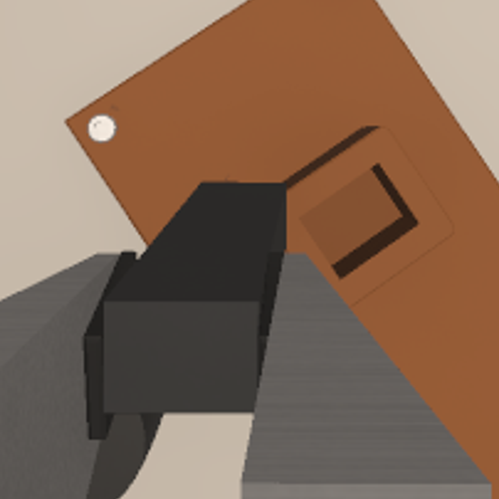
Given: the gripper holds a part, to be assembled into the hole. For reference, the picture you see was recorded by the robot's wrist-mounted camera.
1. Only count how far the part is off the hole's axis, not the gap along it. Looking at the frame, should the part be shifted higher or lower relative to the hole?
Lower

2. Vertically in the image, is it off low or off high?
High

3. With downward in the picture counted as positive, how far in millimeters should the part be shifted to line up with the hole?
+1.6 mm

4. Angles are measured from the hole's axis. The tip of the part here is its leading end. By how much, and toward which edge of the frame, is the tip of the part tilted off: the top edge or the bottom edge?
5° toward the top edge

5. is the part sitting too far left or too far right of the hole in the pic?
too far left

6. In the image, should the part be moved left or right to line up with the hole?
Right

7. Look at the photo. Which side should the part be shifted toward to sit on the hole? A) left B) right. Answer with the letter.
B

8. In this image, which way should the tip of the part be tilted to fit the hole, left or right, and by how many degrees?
Left, 6 degrees

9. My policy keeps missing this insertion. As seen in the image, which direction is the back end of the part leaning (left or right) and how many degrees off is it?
Left, 6 degrees

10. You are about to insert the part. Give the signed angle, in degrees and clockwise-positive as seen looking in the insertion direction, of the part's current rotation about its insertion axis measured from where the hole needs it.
+34°

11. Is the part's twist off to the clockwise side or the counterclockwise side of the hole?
clockwise

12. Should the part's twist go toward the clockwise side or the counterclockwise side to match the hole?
counterclockwise
